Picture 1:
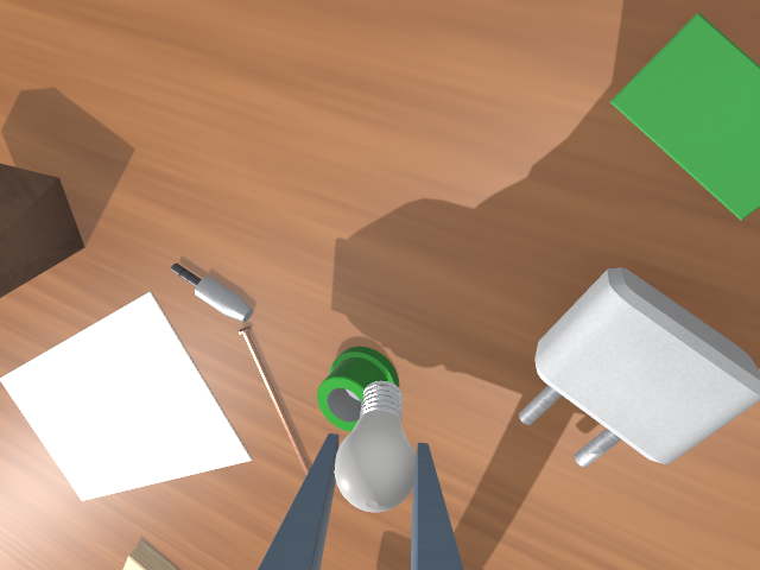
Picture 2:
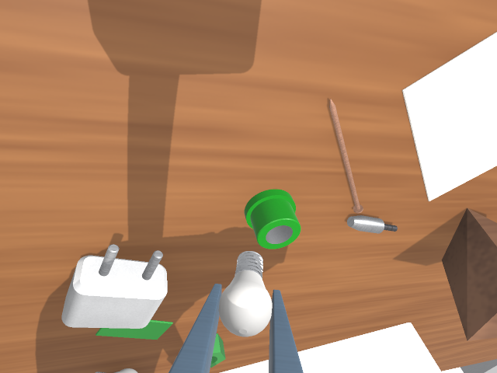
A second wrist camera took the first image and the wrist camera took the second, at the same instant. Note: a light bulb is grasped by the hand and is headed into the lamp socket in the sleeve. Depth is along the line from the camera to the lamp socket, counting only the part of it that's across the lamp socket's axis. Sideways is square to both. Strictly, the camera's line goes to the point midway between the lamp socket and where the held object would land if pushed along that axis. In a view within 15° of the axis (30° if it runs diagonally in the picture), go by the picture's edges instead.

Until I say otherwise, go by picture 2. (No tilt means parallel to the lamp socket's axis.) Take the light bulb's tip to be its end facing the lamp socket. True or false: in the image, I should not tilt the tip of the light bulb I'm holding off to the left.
False
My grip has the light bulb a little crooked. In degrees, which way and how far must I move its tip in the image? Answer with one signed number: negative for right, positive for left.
14°
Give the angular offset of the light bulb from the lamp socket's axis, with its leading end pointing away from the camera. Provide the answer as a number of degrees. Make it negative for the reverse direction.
14
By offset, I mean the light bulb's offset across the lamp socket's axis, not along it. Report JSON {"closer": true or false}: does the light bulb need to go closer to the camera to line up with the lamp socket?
{"closer": true}
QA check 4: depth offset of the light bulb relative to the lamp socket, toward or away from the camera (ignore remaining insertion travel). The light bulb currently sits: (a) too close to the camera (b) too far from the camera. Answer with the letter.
b
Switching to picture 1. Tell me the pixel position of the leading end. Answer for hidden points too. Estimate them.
[383, 394]
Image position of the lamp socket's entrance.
[344, 405]
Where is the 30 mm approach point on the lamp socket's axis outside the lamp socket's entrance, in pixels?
[295, 468]
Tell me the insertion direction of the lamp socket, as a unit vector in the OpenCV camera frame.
[0.37, -0.34, 0.86]
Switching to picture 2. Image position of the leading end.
[250, 259]
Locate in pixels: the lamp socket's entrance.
[279, 235]
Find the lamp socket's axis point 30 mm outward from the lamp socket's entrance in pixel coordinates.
[302, 295]
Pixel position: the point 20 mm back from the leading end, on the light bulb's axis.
[246, 296]
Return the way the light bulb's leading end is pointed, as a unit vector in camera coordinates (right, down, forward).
[0.08, -0.53, 0.85]
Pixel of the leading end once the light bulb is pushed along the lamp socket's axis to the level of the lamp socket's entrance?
[248, 254]
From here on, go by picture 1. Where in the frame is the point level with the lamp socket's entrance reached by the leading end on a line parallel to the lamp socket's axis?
[386, 389]
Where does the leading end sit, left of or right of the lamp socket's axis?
right
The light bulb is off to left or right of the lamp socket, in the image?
Right
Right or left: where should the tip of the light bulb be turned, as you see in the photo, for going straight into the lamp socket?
right
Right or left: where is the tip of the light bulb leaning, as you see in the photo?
left
